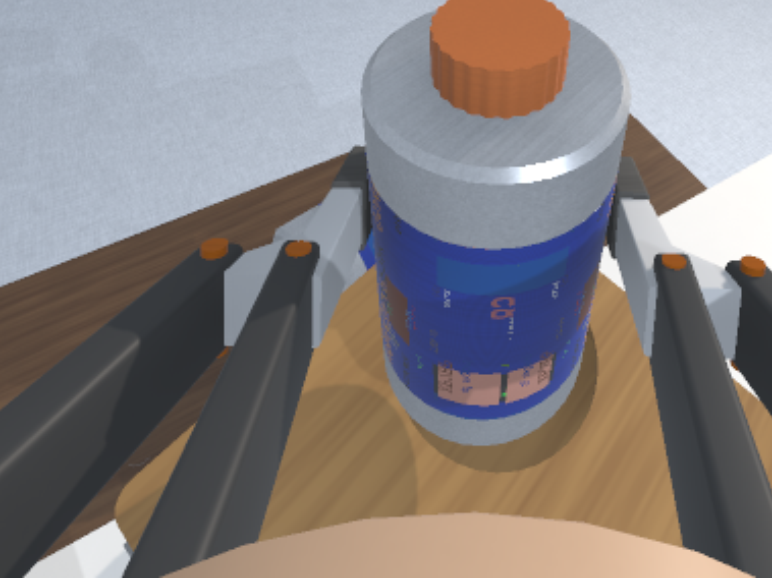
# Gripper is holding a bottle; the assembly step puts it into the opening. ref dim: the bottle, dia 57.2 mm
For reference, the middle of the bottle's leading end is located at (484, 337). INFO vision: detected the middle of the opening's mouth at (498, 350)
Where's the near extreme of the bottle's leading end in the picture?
(455, 437)

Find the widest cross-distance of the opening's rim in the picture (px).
218 px

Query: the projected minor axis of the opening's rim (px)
201 px

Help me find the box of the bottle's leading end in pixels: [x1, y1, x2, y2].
[391, 256, 574, 440]

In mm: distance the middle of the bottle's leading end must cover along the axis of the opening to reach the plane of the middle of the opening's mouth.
23.9 mm

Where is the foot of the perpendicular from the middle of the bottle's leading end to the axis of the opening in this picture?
(508, 313)

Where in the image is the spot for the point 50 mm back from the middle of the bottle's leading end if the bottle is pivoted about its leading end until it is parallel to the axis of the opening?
(509, 240)

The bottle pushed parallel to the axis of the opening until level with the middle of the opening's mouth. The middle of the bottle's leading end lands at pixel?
(474, 375)

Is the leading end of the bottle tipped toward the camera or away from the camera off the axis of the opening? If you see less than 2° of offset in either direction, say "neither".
Toward

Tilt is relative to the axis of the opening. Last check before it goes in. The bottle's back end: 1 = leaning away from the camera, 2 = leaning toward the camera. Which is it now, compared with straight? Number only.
1

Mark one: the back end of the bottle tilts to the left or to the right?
left

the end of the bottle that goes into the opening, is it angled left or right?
right

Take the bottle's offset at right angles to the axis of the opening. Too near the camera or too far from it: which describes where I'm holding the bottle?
Too near the camera.

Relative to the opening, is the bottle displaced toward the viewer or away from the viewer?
Toward the viewer
